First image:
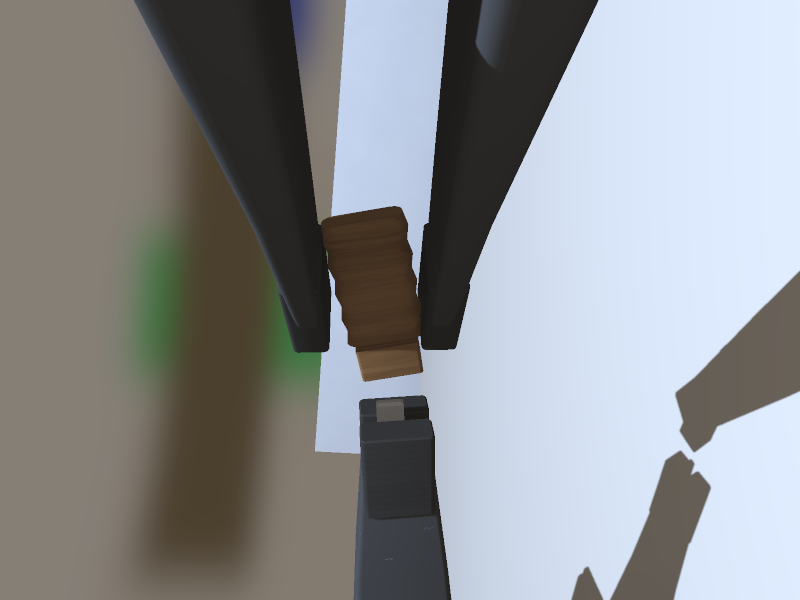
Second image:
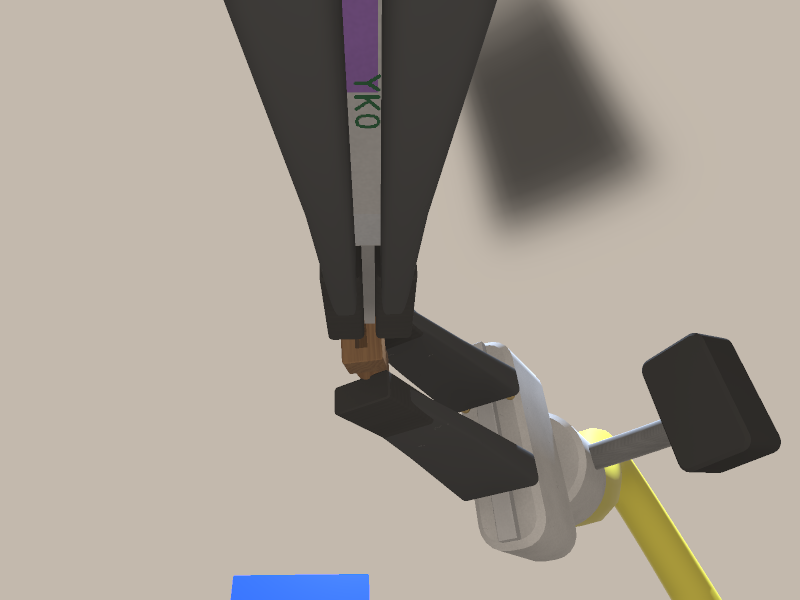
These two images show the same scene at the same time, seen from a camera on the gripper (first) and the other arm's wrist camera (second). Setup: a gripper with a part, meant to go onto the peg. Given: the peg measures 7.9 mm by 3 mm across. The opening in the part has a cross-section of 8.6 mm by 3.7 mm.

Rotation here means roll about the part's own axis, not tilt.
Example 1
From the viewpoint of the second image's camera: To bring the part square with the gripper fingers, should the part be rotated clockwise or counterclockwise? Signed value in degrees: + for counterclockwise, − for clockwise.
0.5
